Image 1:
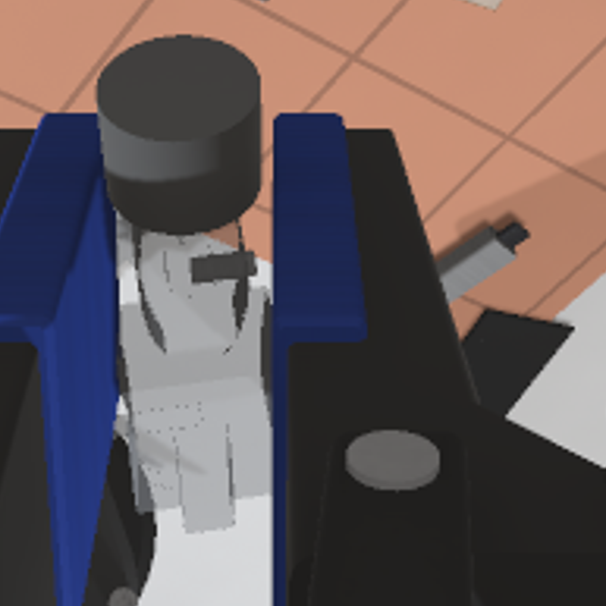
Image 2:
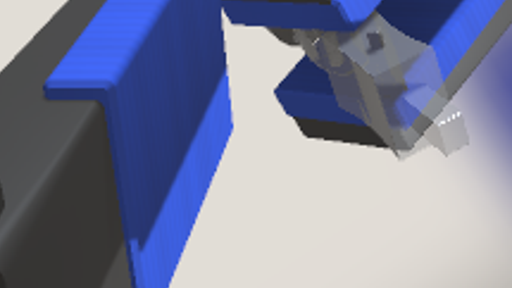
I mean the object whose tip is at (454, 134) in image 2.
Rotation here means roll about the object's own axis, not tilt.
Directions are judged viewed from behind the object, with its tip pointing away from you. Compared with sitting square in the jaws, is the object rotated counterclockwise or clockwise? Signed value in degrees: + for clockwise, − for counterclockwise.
-9

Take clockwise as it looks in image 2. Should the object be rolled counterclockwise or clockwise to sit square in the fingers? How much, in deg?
Counterclockwise, 9°

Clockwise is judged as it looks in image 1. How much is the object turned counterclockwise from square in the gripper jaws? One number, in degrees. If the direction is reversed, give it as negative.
+9
